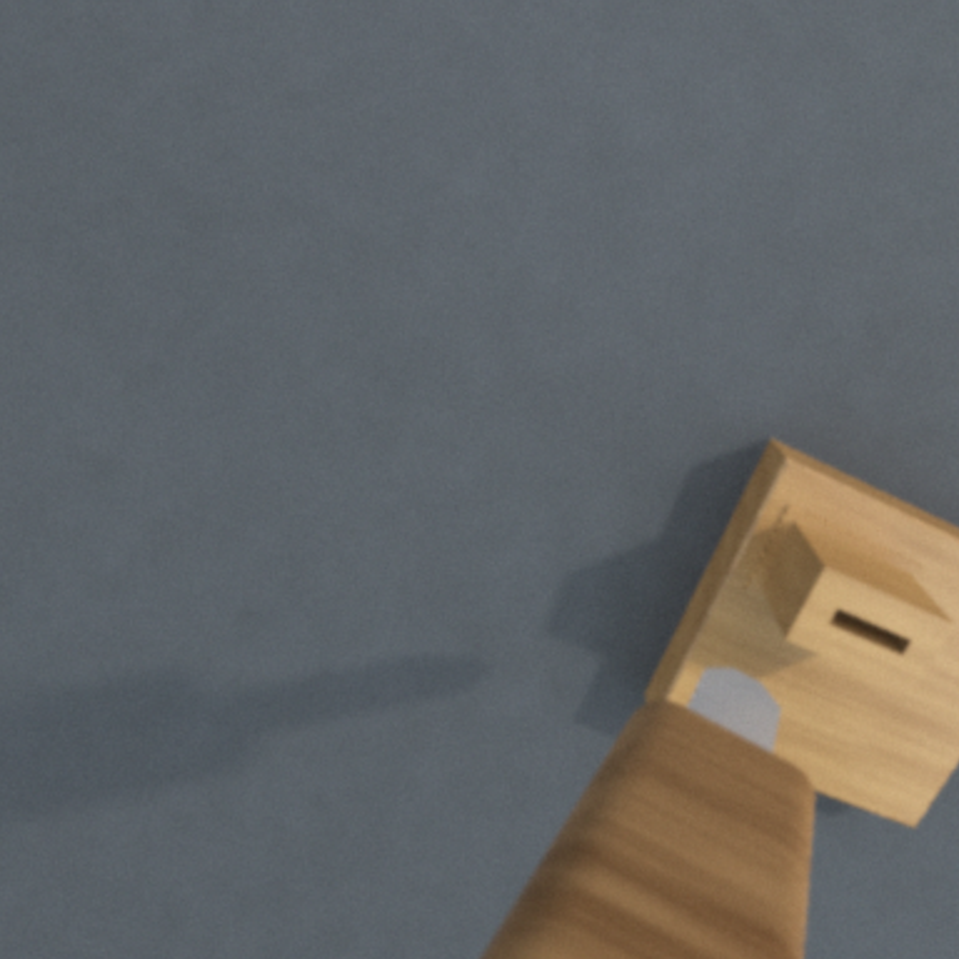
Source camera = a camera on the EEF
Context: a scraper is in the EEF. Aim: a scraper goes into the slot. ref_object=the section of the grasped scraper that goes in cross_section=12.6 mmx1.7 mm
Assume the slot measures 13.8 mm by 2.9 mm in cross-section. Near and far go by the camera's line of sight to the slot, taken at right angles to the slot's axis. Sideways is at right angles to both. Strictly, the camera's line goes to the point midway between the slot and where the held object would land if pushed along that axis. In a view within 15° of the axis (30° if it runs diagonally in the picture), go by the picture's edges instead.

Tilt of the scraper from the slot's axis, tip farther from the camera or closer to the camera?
Farther
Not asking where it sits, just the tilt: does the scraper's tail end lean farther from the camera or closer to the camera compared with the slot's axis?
Closer
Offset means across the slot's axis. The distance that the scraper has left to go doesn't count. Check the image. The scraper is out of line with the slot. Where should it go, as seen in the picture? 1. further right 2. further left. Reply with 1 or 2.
1
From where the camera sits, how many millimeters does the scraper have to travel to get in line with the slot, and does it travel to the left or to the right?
20.4 mm, to the right
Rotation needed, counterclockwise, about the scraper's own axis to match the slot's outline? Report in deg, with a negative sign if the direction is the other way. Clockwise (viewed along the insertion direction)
1
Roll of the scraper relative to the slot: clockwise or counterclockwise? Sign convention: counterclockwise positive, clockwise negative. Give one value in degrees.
-1
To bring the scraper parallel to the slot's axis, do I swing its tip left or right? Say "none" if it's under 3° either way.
Left
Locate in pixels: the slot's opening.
[870, 632]
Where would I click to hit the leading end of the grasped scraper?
[745, 677]
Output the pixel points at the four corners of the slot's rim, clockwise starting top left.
[837, 608], [911, 640], [902, 655], [828, 624]
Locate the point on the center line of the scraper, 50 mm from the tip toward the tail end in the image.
[703, 807]
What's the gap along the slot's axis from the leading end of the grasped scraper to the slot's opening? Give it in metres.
0.0046 m
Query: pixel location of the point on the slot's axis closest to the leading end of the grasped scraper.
[878, 643]
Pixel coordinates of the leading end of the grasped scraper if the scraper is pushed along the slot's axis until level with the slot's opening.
[741, 665]
